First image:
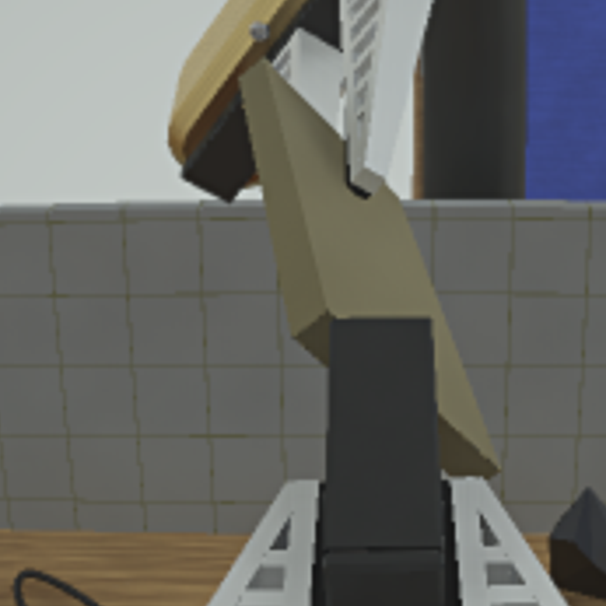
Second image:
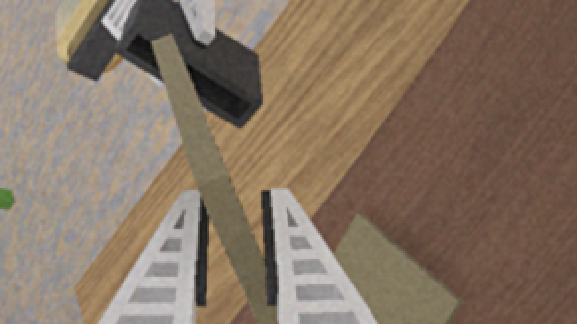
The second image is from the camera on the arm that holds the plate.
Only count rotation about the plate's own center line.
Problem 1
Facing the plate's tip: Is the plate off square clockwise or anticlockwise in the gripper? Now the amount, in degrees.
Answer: Clockwise, 17.8°
